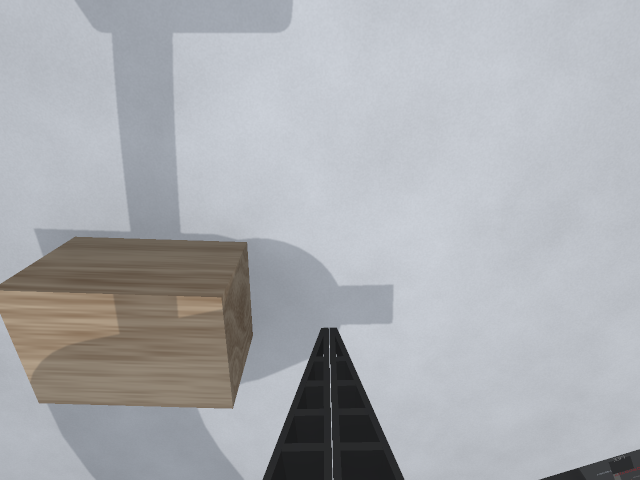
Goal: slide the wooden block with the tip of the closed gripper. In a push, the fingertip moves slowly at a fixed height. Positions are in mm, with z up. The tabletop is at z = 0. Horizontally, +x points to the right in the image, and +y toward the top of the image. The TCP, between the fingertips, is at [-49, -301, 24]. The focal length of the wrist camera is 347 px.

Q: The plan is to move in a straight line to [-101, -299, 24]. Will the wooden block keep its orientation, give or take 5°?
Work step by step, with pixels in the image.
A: The push goes from [329, 334] to [181, 328].
In the image, it goes mostly left.
The center of mass is at [149, 317]. Projected to the push's height, it's at [142, 326].
The push's line passes through the center of mass.
Pushing left, through the center of mass, slides it with almost no turn.
Answer: Yes
